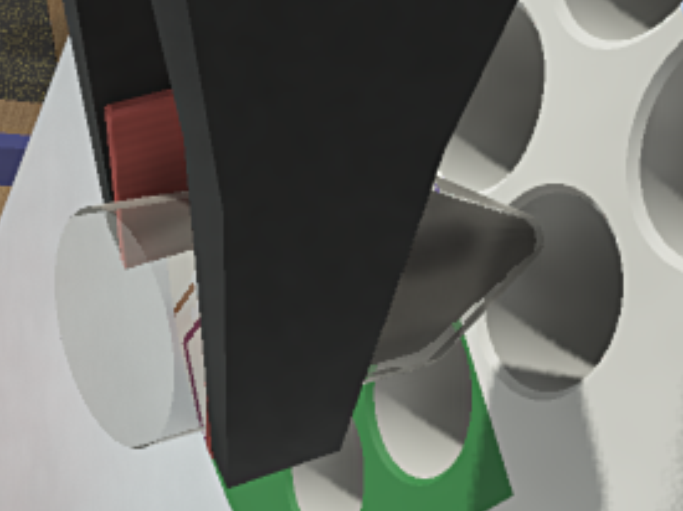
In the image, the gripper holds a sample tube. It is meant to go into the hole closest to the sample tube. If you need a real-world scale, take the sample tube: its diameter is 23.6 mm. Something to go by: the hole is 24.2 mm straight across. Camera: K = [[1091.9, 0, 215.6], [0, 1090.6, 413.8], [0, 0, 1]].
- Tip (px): (524, 237)
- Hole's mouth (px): (541, 293)
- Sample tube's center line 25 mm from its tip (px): (368, 272)
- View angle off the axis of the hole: 49 deg
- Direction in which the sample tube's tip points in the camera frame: [0.83, -0.24, 0.50]
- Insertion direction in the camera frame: [0.91, -0.02, 0.42]
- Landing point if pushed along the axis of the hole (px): (530, 237)
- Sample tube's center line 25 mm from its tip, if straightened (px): (349, 226)
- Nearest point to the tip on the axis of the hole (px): (536, 292)
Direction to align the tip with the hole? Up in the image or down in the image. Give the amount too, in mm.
6.6 mm down
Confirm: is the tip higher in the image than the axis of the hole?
Yes
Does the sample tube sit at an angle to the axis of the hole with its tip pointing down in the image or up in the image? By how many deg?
11 deg up
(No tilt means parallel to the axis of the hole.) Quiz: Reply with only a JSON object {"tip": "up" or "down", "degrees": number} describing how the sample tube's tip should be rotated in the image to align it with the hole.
{"tip": "down", "degrees": 11}
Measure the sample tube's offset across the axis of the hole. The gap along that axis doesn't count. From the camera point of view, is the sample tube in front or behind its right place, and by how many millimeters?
Behind, 3.0 mm
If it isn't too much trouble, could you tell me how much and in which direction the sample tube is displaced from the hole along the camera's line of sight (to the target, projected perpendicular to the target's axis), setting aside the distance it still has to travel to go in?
3.0 mm away from the camera
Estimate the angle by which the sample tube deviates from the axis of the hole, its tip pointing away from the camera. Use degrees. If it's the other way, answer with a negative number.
8
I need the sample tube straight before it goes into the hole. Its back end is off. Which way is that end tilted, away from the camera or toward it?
Toward the camera.
